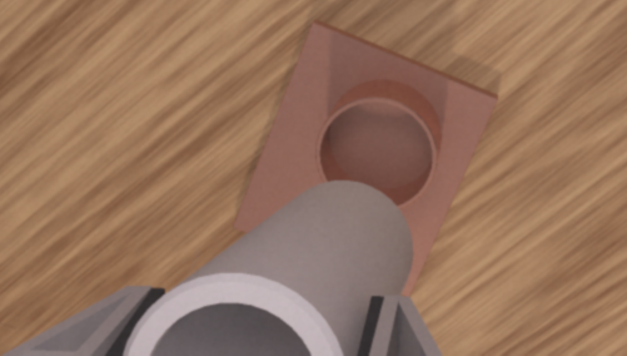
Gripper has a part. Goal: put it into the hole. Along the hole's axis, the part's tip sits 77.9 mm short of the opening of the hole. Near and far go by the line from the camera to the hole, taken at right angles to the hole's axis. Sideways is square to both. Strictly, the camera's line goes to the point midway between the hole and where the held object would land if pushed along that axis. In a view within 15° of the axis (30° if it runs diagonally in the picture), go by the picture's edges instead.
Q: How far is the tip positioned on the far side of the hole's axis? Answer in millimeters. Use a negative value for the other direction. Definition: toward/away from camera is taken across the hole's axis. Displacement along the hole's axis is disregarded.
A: -4.6
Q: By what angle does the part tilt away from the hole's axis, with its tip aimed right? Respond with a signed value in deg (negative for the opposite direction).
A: +5
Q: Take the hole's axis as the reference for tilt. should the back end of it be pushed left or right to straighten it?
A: right
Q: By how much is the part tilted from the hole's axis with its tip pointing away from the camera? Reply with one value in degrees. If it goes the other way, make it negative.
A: +11
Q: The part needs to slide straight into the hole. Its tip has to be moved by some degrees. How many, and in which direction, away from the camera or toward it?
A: 11 degrees, toward the camera.
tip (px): (342, 251)
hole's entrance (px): (376, 156)
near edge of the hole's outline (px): (395, 105)
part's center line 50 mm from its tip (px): (295, 311)
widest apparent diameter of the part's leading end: 142 px
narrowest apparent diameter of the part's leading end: 139 px
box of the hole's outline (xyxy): [319, 102, 432, 209]
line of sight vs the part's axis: 16°
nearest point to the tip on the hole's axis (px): (334, 267)
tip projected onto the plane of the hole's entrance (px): (382, 144)
